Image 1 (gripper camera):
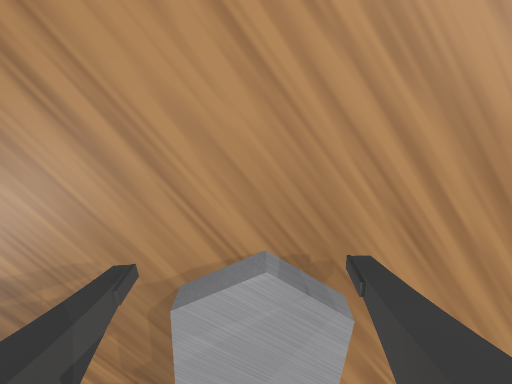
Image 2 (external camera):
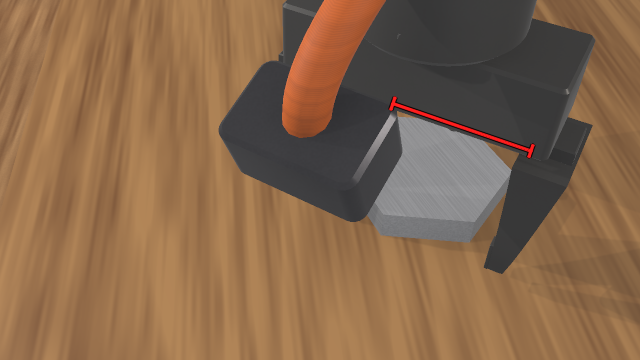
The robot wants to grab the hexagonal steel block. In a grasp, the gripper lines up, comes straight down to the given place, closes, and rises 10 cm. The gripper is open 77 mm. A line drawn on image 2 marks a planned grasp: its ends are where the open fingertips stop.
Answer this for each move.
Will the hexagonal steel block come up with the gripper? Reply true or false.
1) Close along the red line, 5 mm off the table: false
